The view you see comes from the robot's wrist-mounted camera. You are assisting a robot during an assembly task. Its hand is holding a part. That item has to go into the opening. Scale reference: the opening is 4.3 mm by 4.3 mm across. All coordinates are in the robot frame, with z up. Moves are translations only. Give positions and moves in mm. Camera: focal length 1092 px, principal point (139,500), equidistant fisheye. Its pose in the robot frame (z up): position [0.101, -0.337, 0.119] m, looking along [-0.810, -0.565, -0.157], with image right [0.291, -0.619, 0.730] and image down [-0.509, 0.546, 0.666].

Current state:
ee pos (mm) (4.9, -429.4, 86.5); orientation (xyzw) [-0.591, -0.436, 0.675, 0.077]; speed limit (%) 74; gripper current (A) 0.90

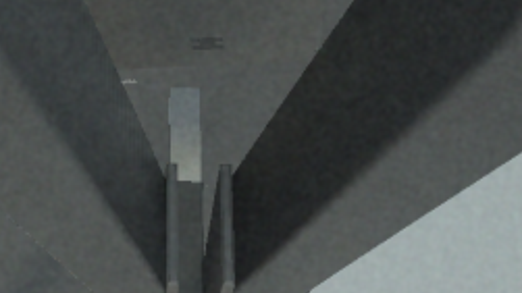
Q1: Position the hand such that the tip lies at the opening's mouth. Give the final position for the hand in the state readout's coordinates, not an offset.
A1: (8.8, -436.5, 83.3)
